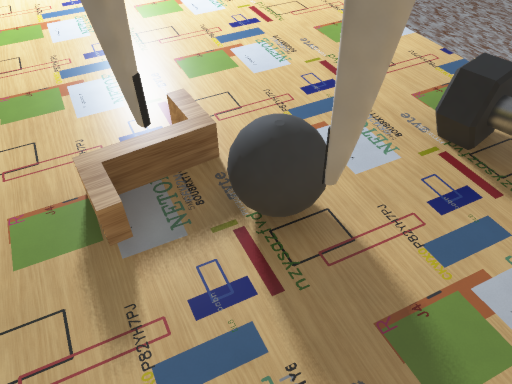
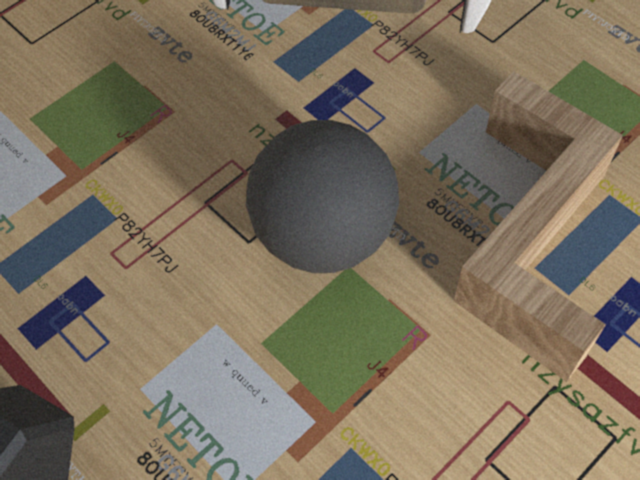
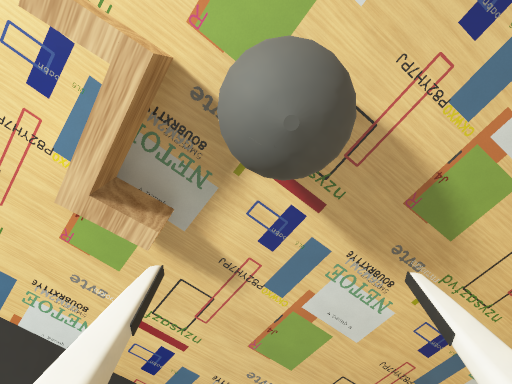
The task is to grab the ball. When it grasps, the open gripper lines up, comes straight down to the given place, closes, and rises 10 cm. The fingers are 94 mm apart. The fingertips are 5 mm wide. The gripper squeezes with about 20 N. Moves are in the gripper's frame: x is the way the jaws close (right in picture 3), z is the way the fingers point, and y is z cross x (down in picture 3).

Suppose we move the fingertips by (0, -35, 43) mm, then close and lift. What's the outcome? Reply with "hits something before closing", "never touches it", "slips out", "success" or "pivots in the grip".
slips out
